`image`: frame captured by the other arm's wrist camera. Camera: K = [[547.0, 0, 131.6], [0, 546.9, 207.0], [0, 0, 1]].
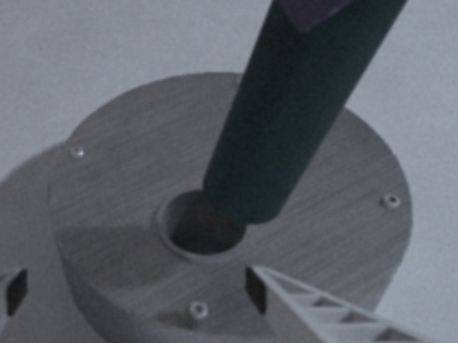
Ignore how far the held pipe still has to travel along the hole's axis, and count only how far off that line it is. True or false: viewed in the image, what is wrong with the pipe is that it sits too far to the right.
True
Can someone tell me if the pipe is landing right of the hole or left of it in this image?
It's landing right of it.
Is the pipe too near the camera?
Yes
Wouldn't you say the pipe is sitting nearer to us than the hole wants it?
Yes
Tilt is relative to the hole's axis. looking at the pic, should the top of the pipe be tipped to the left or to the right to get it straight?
left
